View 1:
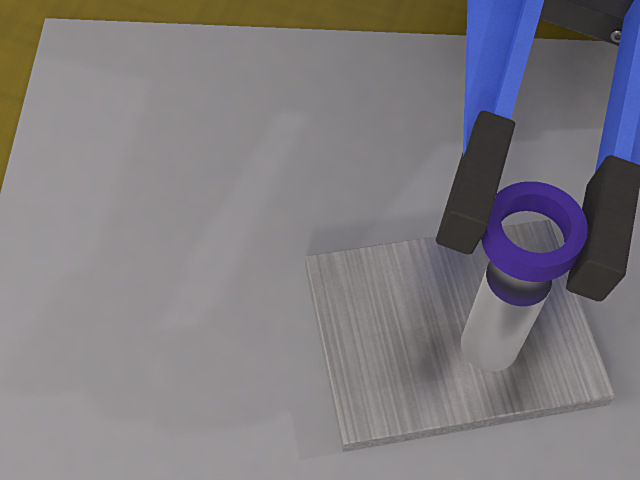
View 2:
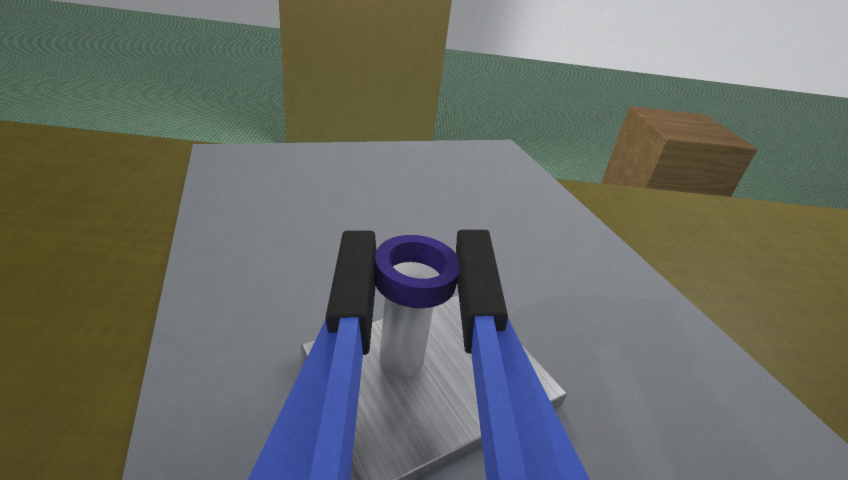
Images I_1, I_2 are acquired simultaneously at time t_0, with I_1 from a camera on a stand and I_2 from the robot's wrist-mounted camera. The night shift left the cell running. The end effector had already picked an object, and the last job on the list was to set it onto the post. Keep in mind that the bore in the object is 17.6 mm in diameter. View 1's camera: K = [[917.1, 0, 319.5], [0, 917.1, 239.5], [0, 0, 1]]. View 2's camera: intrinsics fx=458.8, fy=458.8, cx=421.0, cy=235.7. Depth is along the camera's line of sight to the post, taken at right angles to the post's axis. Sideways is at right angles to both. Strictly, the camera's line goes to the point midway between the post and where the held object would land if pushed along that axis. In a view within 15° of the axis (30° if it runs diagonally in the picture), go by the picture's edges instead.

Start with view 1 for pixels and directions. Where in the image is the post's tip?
(519, 276)
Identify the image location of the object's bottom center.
(530, 239)
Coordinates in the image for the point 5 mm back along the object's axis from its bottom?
(534, 229)
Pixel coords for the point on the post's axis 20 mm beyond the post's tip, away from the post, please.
(536, 237)
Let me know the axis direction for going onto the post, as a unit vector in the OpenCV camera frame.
[-0.02, 0.51, 0.86]
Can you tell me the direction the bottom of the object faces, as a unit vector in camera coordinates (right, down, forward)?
[0.00, 0.52, 0.85]
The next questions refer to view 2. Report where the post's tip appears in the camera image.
(413, 272)
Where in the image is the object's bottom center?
(414, 279)
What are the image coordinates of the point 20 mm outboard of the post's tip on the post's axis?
(420, 221)
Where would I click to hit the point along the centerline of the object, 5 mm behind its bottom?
(416, 267)
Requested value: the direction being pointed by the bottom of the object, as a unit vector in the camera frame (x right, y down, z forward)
[-0.14, 0.82, 0.56]
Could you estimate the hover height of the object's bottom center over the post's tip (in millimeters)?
4.4 mm
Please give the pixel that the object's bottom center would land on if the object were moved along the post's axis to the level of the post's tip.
(413, 290)
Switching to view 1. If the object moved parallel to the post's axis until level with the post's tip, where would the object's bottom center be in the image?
(526, 247)
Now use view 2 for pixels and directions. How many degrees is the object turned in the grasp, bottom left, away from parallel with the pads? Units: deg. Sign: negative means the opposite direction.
+8
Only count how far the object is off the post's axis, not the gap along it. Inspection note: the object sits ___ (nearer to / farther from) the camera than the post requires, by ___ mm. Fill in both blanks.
Nearer to, 9.2 mm
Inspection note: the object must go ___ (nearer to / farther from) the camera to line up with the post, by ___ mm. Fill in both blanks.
Farther from, 9.2 mm
